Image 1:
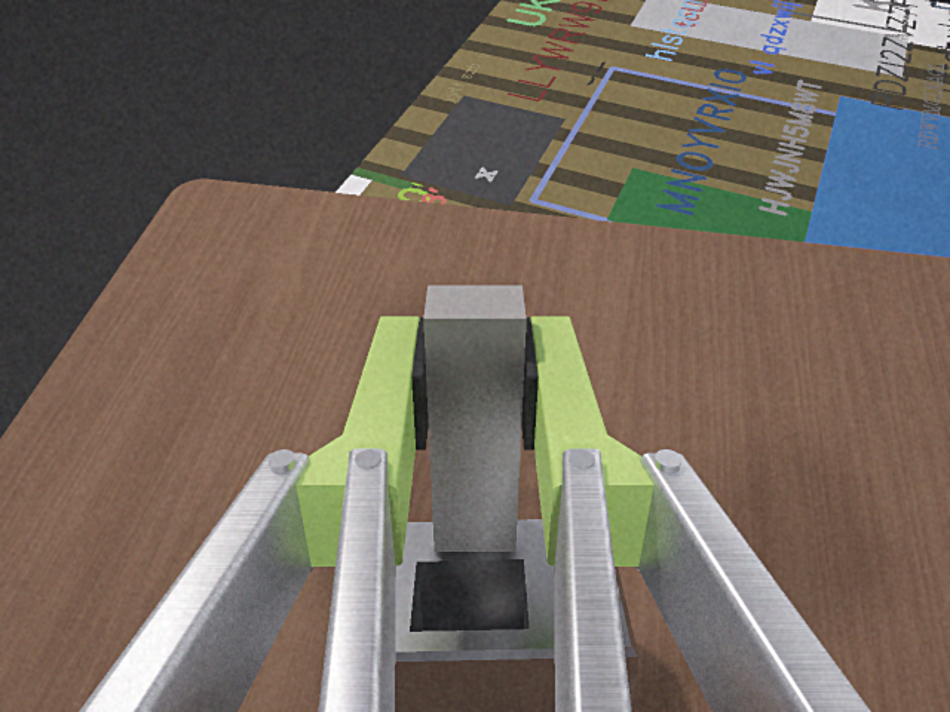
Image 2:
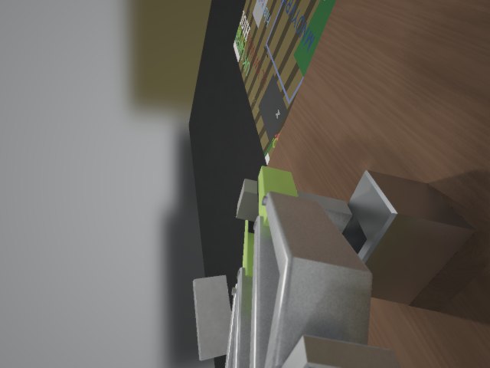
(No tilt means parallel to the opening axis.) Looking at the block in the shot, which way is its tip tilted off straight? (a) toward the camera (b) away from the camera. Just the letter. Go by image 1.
b

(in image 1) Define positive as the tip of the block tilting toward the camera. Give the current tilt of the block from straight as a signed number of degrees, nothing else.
-3

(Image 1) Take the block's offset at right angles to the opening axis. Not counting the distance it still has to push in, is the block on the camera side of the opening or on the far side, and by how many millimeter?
On the far side, 21.6 mm.

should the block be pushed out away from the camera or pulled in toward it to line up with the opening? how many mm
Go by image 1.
pulled in toward the camera, 21.6 mm

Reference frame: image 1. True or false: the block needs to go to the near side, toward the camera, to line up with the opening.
True

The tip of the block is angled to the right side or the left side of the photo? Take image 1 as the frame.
It is angled to the left side.

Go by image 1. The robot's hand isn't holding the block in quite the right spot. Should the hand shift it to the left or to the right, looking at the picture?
It should shift it to the left.

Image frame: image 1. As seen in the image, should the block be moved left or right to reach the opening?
Left
